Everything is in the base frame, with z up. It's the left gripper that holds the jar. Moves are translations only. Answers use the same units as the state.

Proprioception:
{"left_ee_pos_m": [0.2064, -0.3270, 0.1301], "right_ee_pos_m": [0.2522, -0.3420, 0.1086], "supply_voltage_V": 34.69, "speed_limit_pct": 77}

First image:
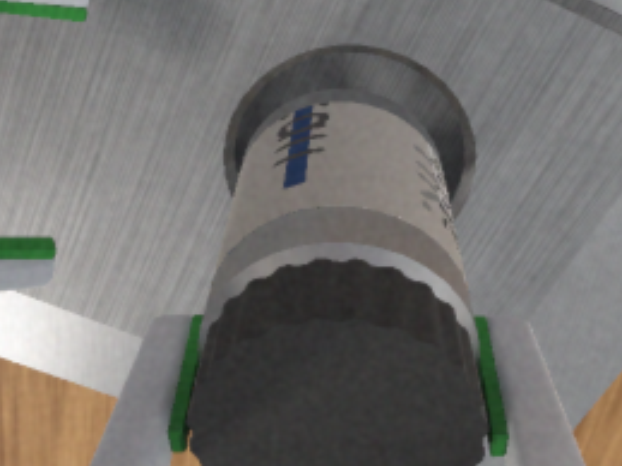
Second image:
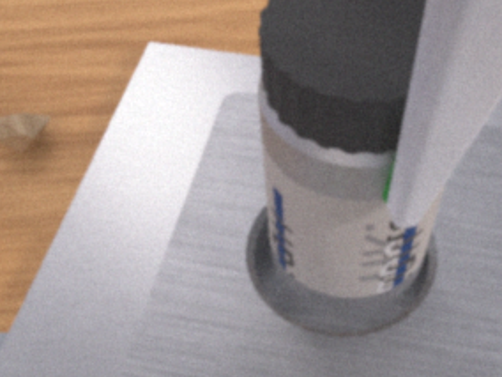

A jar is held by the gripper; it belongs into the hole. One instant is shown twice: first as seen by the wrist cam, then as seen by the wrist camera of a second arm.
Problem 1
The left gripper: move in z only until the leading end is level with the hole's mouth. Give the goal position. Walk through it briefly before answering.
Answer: Now at [0.2064, -0.3270, 0.1301]
Move by [0.0000, 0.0000, -0.0032]
x: 0.2064 + 0.0000 = 0.2064
y: -0.3270 + 0.0000 = -0.3270
z: 0.1301 - 0.0032 = 0.1269
=> [0.2064, -0.3270, 0.1269]

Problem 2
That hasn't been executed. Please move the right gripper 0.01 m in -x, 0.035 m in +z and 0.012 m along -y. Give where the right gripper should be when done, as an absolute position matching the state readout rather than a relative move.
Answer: [0.2422, -0.3540, 0.1436]
